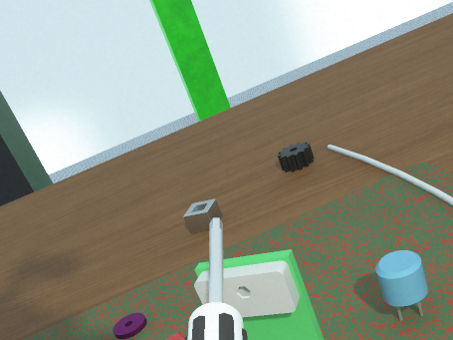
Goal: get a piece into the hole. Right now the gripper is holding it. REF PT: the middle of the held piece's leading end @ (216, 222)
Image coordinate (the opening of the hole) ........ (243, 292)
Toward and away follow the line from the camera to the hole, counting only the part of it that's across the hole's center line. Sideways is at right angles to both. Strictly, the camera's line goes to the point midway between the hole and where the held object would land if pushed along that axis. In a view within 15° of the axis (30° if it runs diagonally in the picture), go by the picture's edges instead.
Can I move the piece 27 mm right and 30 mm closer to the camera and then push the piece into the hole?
No. That move goes the wrong way. Tilt the piece's tail end 15 degrees left and 14 degrees farther from the camera, pivoting on its tip. Twist it 21 degrees counterclockwise, as seen from its tail end. Move the piece 27 mm right and 30 mm farther from the camera. Then guide it straight in.

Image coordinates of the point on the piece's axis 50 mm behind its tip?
(216, 281)

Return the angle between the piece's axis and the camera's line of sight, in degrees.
26 degrees

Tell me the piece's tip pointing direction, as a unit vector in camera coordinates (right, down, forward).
[-0.04, -0.56, 0.83]

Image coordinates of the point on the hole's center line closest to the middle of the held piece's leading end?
(242, 294)

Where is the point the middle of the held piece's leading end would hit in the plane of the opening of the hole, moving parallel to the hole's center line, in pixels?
(217, 220)
